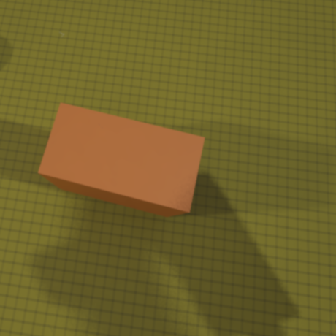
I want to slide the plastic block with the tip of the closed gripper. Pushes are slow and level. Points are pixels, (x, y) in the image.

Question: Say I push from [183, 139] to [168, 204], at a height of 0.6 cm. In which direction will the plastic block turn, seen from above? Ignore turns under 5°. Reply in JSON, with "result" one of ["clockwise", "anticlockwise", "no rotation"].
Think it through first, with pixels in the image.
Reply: In the image, it goes mostly down.
The center of mass is at [120, 167]. Projected to the push's height, it's at [119, 175].
The push's line passes right of the center of mass.
Pushing down, right of the center of mass, turns it clockwise.
Answer: {"result": "clockwise"}
